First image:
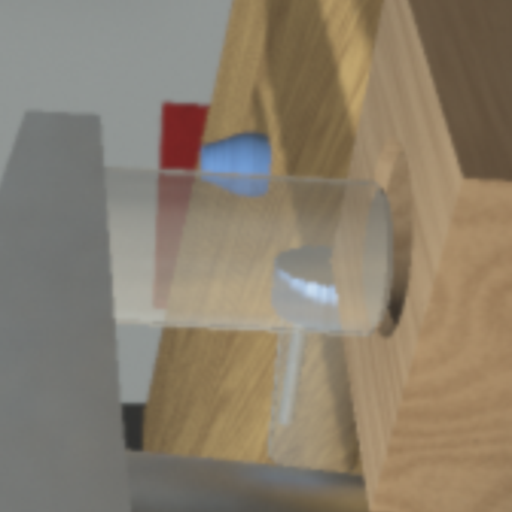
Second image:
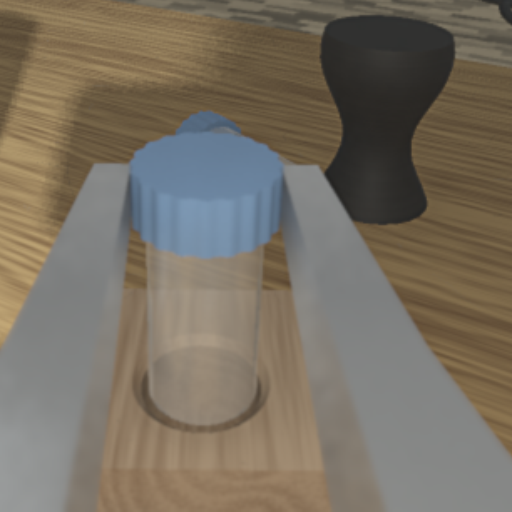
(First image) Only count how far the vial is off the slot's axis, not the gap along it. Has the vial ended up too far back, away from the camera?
No

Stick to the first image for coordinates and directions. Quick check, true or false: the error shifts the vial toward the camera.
True

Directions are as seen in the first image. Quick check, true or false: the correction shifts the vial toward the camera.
False

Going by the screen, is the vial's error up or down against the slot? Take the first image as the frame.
The error is down on the screen.

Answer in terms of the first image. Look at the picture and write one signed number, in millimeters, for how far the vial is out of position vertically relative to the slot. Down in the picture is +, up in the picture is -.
+3 mm

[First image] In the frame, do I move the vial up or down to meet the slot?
up
